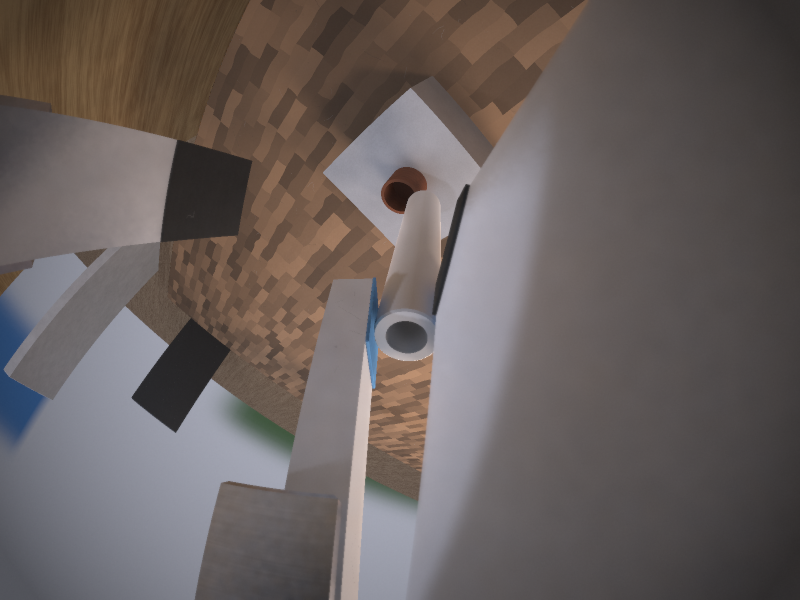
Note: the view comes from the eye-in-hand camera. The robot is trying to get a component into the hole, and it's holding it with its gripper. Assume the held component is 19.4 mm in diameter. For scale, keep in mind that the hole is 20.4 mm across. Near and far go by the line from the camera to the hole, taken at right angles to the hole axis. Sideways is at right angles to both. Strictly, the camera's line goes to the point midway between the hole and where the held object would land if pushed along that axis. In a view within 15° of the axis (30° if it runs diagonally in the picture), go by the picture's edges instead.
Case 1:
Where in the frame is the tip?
(423, 206)

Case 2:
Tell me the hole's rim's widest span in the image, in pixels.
34

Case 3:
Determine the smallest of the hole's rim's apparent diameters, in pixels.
28

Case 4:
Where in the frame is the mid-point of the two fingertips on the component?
(408, 302)

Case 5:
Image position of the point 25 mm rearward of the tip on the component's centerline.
(421, 221)

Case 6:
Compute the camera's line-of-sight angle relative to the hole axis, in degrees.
34

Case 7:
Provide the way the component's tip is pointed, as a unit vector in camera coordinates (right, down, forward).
[0.10, -0.56, 0.83]

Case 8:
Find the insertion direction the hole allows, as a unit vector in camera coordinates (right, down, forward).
[0.32, -0.69, 0.65]

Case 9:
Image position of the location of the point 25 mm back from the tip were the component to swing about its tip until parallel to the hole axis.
(410, 229)

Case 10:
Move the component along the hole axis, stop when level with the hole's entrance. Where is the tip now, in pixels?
(426, 201)

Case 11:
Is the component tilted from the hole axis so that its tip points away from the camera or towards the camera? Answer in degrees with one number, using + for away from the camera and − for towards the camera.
17

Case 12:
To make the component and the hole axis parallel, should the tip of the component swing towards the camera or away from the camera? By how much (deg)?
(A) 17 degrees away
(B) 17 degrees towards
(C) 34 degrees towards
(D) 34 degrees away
B

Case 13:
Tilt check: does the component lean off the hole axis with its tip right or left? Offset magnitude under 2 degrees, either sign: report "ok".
Left
